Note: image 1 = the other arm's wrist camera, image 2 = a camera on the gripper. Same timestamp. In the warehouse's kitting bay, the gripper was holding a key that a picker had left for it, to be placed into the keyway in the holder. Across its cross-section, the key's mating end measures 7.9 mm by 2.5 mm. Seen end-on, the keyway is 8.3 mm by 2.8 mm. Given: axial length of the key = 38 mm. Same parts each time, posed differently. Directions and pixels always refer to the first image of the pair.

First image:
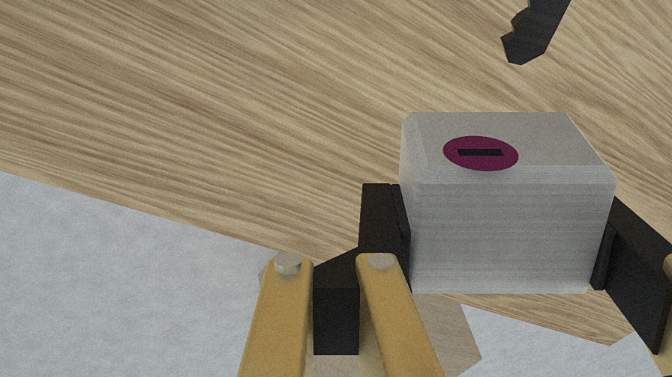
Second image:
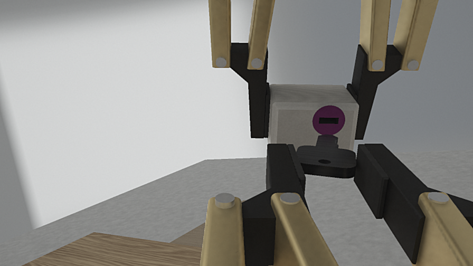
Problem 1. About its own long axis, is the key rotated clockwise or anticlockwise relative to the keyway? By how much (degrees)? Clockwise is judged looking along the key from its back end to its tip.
0.0 deg
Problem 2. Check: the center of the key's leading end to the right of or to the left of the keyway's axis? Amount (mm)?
right, 3.2 mm
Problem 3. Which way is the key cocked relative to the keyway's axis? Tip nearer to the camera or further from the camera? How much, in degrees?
further, 3.5 deg
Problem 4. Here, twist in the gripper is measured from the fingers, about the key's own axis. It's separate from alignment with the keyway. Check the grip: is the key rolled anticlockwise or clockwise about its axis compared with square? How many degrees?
clockwise, 1.2 deg
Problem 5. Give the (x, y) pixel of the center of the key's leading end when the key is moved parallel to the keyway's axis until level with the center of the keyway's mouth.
(498, 153)
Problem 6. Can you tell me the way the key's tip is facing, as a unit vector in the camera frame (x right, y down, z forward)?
[-0.24, 0.75, 0.61]

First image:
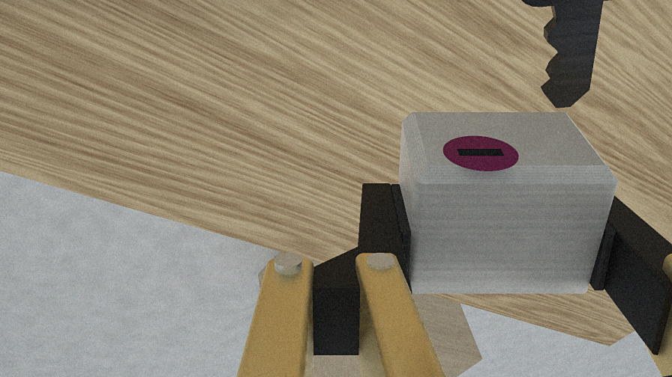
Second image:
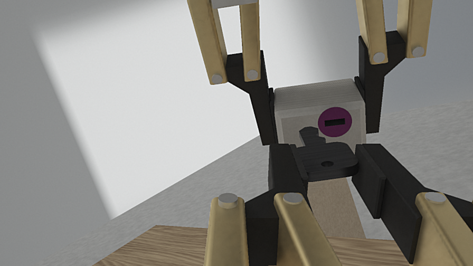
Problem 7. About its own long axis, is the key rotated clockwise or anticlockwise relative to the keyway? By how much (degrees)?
clockwise, 1.2 deg
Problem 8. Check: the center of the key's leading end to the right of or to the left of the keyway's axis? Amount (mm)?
right, 12.3 mm
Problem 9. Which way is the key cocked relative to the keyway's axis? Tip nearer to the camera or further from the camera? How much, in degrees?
further, 6.4 deg
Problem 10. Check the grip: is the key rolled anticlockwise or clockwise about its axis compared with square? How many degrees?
anticlockwise, 8.8 deg
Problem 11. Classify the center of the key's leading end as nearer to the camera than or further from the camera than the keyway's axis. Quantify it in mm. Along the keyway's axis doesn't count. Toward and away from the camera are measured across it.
nearer, 0.3 mm
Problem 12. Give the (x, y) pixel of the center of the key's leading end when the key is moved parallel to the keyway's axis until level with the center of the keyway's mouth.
(548, 163)
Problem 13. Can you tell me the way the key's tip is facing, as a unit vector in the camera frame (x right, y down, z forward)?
[0.11, 0.80, 0.59]

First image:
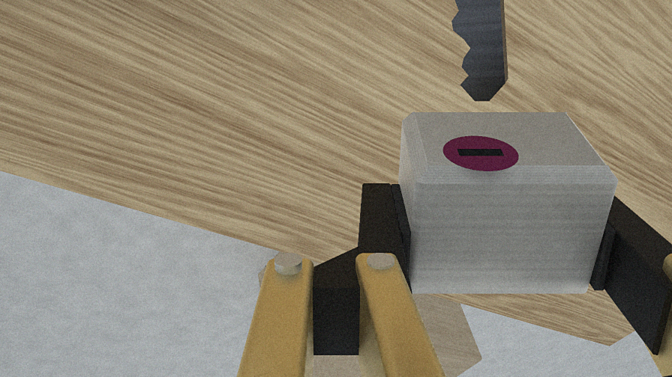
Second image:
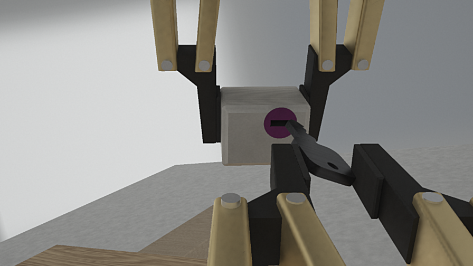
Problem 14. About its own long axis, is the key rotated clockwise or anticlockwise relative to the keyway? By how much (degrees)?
clockwise, 25.2 deg
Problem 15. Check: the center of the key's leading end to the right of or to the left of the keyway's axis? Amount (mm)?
left, 0.7 mm
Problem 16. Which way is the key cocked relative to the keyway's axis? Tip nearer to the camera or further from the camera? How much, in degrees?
nearer, 2.5 deg
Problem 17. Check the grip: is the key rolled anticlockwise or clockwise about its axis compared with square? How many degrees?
clockwise, 25.9 deg
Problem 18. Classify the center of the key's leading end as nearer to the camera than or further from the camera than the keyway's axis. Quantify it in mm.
nearer, 5.7 mm
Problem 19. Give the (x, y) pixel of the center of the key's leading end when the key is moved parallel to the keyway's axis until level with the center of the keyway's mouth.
(474, 166)
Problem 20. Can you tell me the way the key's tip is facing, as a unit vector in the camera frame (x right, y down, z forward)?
[0.18, 0.88, 0.44]
